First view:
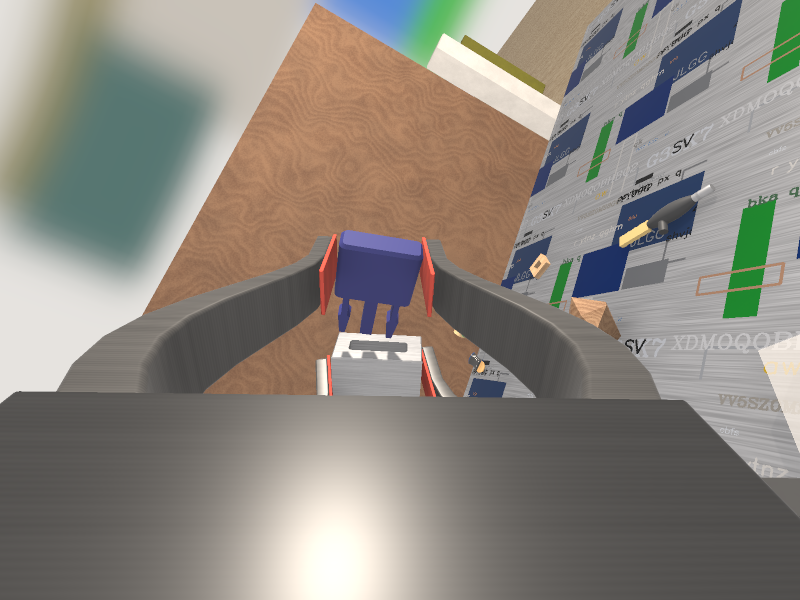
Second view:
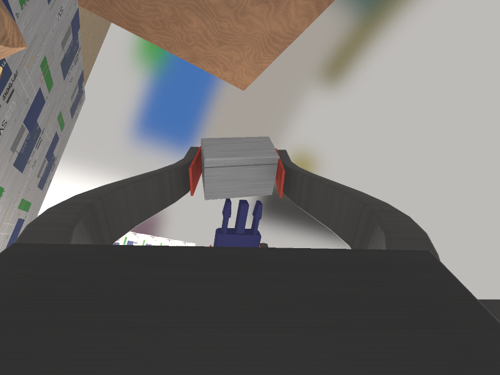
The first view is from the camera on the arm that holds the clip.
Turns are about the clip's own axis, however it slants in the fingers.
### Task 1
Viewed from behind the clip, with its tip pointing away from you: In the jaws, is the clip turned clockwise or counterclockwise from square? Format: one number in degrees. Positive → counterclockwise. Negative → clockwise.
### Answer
-2.1
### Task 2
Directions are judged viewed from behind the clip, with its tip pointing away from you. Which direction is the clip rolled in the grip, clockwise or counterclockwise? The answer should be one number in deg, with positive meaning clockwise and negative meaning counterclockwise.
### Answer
2.1
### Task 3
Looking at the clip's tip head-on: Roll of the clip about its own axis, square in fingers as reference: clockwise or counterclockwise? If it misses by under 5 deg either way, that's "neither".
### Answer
neither
